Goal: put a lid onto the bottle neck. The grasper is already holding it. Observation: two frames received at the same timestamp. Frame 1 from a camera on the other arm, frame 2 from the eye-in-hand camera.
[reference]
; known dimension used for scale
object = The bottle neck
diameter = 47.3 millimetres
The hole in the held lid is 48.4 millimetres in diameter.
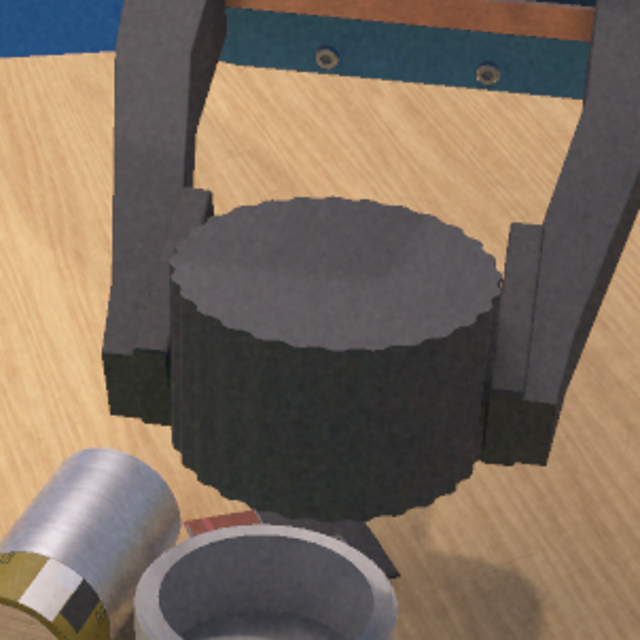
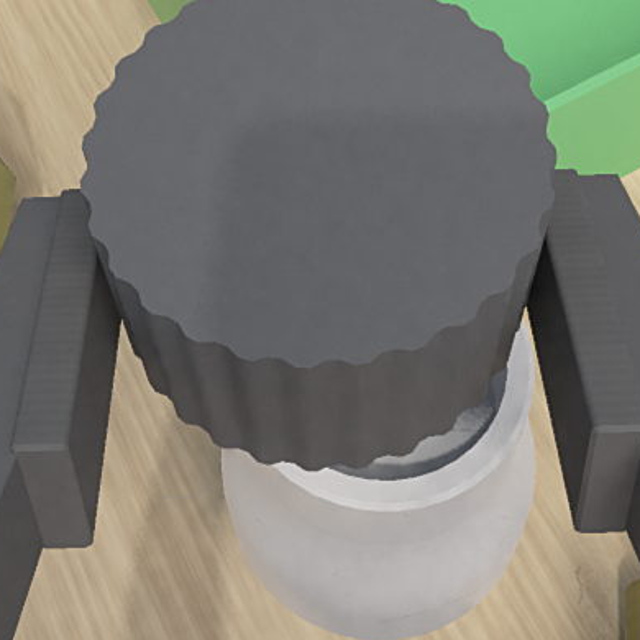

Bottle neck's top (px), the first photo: [266, 596]
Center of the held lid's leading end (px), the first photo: [326, 433]
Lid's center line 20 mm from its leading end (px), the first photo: [332, 327]
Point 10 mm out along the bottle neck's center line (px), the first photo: [268, 551]
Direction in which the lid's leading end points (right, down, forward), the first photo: [-0.05, 0.78, 0.63]
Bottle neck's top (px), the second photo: [381, 359]
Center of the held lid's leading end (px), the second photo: [321, 277]
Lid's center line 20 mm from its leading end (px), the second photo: [317, 197]
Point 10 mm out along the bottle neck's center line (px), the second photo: [382, 331]
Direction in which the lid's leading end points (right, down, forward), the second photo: [0.06, 0.54, 0.84]
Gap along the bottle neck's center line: 33.8 mm
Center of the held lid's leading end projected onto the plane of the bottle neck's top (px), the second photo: [325, 379]
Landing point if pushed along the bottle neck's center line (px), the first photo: [317, 593]
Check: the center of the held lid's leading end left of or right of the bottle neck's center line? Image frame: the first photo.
Right
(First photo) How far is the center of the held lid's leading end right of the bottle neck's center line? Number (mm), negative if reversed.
9.1
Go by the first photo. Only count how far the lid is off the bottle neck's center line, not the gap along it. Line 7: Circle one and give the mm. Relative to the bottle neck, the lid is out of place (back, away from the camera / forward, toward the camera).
Back, away from the camera, 1.8 mm
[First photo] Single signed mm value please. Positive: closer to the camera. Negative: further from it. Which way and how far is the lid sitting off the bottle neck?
-1.8
